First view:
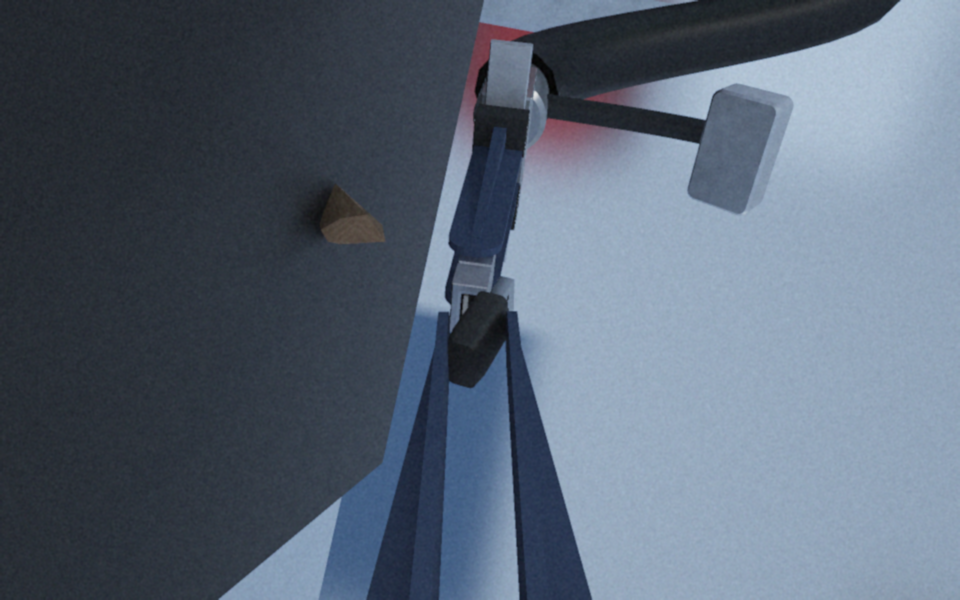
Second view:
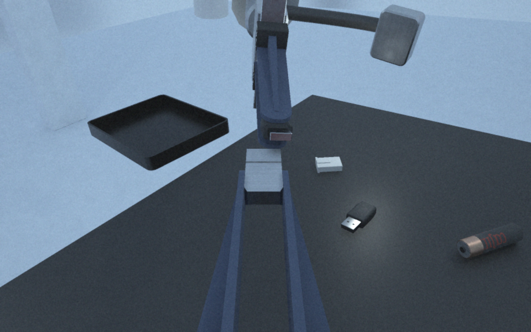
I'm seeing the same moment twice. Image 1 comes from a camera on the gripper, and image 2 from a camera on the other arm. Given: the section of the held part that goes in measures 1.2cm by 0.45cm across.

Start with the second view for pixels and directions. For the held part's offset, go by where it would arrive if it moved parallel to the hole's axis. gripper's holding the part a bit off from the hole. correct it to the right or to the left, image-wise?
to the left
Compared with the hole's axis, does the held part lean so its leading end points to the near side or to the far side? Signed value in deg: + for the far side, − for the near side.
-15.8
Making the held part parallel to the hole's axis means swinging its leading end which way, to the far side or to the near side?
Far side
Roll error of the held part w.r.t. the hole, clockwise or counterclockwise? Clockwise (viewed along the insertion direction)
Counterclockwise
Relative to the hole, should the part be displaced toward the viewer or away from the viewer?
Away from the viewer
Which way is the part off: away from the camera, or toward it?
toward
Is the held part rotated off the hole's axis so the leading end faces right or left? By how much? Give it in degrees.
6.5° right
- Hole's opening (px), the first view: (467, 310)
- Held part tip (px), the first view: (507, 292)
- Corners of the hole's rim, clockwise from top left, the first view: (461, 292), (476, 295), (473, 327), (458, 325)
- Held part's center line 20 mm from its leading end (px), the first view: (482, 331)
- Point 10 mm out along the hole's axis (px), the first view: (463, 328)
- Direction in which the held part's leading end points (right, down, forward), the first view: [0.39, -0.55, 0.74]
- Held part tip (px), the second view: (280, 136)
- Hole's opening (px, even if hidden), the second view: (263, 156)
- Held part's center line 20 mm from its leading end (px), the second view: (276, 128)
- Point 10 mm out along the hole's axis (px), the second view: (263, 147)
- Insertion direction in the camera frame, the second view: [0.00, 0.56, -0.83]
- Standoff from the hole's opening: 1.6 mm
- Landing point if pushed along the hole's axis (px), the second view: (281, 138)
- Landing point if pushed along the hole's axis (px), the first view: (507, 290)
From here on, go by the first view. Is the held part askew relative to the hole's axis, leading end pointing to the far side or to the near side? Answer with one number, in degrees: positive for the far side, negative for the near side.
-7.1
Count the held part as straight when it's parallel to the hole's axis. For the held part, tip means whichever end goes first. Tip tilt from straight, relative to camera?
7.1° toward the camera.
